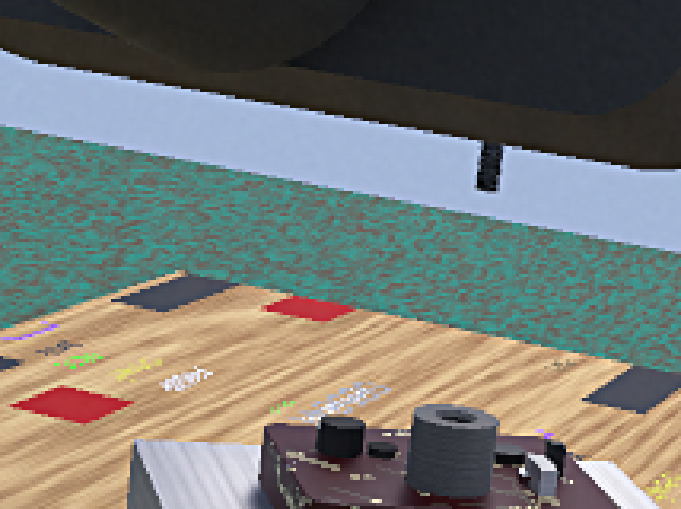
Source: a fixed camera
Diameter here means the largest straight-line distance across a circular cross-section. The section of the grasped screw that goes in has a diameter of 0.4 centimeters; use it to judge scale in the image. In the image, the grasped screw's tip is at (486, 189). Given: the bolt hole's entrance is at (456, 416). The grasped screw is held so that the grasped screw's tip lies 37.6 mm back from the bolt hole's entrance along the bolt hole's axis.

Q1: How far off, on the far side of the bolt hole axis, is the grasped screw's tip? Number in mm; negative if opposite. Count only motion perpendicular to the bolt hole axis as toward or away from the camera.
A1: 1

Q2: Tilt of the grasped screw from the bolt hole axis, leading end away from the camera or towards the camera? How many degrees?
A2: Unclear from this view: probably between 6 deg towards and 26 deg away. A closer look or another angle would help.

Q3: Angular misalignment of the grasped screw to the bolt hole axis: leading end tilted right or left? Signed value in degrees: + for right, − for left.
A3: 0

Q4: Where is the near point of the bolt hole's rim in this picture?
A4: (455, 420)

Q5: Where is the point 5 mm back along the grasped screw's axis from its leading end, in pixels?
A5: (490, 159)

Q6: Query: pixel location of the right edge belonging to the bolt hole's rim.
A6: (473, 418)

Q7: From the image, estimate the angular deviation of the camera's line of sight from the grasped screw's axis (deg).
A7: 80 deg

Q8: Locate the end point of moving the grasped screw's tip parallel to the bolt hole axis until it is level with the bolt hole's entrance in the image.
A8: (457, 415)
